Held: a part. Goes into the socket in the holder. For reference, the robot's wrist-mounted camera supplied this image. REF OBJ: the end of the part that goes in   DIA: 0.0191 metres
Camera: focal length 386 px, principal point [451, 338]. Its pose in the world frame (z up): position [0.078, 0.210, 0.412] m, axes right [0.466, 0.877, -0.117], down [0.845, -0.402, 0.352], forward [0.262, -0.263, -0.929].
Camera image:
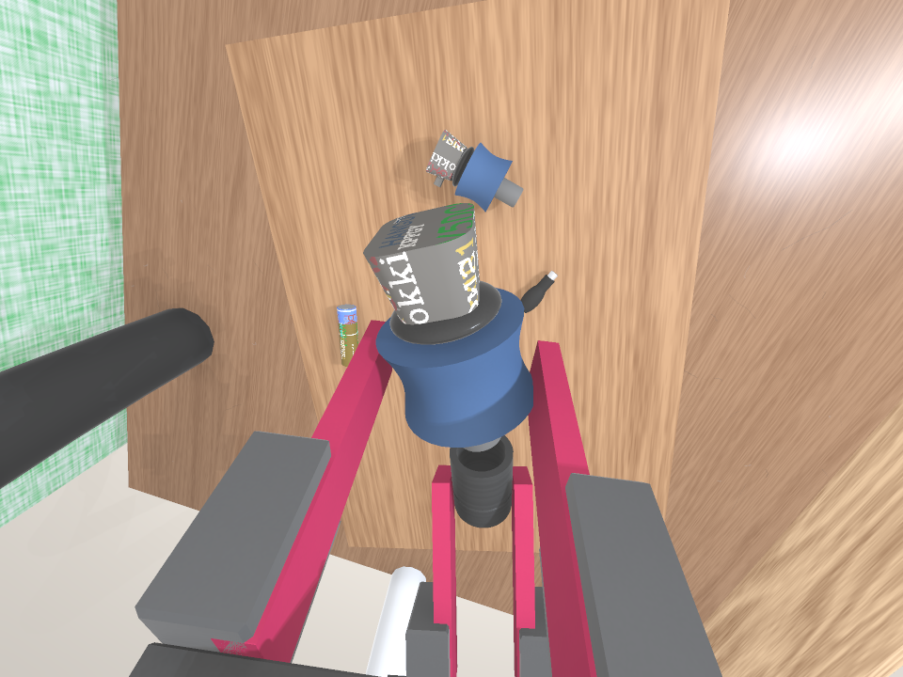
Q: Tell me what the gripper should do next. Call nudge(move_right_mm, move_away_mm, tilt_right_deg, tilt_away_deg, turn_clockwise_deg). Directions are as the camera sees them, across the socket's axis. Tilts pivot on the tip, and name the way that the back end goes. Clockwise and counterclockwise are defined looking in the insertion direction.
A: nudge(0.3, 2.0, 10, -1, 0)
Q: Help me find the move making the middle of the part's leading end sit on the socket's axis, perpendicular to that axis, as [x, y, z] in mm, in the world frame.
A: [-0.3, 0.4, -2.0]
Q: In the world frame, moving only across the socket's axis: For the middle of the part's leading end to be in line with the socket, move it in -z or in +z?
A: -z
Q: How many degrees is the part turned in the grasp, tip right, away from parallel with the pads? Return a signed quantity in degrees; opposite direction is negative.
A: 18
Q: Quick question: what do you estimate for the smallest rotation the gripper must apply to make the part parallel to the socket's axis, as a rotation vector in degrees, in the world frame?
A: [-2, 1, -10]
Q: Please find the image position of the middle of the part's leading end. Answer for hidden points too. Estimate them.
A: [479, 434]
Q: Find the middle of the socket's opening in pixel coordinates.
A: [481, 450]
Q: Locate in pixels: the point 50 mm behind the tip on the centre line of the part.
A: [451, 330]
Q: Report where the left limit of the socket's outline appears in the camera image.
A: [456, 451]
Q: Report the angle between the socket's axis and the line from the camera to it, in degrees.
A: 40°
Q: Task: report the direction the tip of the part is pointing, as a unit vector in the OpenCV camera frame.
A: [0.23, 0.83, 0.51]
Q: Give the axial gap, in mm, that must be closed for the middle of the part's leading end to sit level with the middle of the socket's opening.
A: 12 mm
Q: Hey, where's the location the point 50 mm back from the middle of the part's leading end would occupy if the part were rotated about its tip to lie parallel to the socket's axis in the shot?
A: [476, 329]
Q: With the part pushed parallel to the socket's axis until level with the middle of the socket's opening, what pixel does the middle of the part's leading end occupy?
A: [480, 454]
